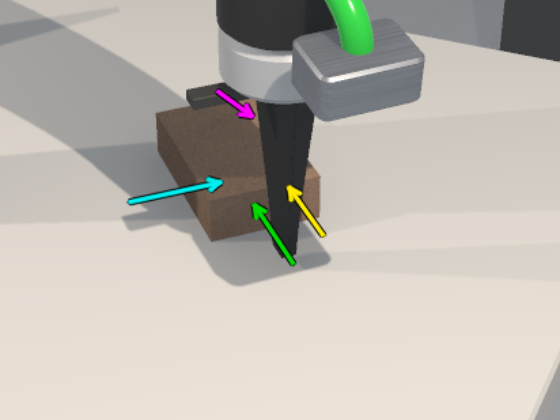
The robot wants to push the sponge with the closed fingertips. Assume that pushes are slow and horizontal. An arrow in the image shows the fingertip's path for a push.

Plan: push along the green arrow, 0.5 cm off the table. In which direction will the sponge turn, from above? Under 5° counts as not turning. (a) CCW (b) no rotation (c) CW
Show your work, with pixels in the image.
The push goes from (293, 263) to (254, 205).
In the image, it goes mostly up.
The center of mass is at (235, 163). Projected to the push's height, it's at (235, 176).
The push's line passes through the center of mass.
Pushing up, through the center of mass, slides it with almost no turn.
Answer: b
